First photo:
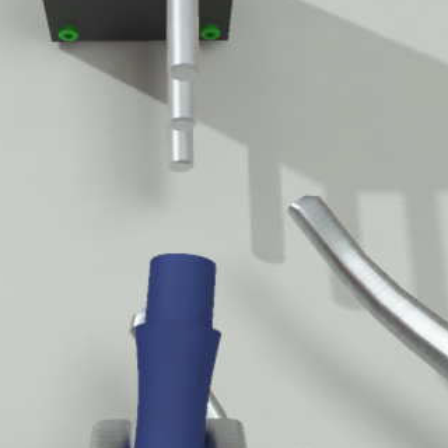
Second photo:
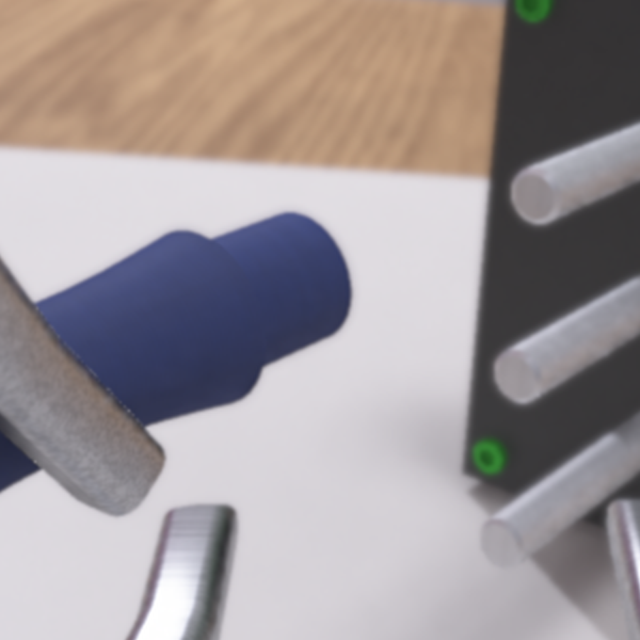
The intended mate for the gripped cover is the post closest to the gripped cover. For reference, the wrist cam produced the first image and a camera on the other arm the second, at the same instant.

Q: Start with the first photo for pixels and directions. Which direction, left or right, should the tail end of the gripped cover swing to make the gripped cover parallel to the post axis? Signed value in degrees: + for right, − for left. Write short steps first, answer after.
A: Leading end at (183, 262)
30 mm back along its center line: (170, 428)
If it were straight, that would be at (186, 427)
The difference has a component of 15.3 px left
At about 5.79 px/mm, that's 15.3 / 5.79 = 2.6 mm
Its tail end leans asin(2.6 / 30) = 5° that way, so its leading end points right
=> 5
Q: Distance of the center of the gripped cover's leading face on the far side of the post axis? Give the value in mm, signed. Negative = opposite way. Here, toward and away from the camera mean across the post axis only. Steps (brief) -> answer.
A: The first photo: leading end at (183, 262), post at (183, 74)
The second photo: leading end at (304, 275), post at (533, 197)
Let g be the gap along the axis, d the offset away from the first photo's camera, and s the offset to the right in the first photo
s ≈ -0.7 mm
In the first photo it looks 33.5 mm out along the axis: 0.86 g + 0.51 d = 33.5
In the second photo it looks -1.5 mm across the axis (down is positive): 0.85 d + 0.53 s = -1.5
Solving: g = 39.7 mm, d = -1.3 mm
=> -1.3
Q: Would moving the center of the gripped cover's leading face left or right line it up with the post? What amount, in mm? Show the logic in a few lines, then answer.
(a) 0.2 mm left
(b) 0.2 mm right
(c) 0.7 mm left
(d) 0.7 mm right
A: Leading end at (183, 262), post at (183, 74)
Gap along the axis ≈ 39.9 mm
Pushed straight on, it lands at (180, 70)
Its miss has a component of 3.3 px left
Scale that way ≈ 5.05 px/mm
Offset = 3.3 / 5.05 = 0.7 mm
=> d
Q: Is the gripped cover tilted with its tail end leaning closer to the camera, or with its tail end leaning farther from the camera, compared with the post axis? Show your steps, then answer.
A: If it were straight, the gripped cover would be seen about 71° from end-on
It's seen about 74° from end-on
Its tail end leans 74 - 71 = 3° farther from the camera, so its leading end points closer to the camera
=> farther
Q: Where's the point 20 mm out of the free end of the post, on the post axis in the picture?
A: (185, 166)
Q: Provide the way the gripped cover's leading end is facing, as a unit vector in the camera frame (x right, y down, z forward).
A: [0.08, -0.96, 0.27]
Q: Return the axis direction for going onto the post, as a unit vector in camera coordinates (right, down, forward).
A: [-0.01, -0.95, 0.32]
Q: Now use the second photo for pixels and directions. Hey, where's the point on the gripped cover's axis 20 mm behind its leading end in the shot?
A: (135, 344)
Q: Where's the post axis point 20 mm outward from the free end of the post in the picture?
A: (432, 239)
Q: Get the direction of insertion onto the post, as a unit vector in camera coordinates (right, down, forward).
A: [0.56, -0.22, 0.80]
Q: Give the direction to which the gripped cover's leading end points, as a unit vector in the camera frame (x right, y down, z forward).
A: [0.63, -0.26, 0.73]
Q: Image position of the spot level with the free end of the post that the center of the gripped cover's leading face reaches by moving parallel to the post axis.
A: (529, 183)
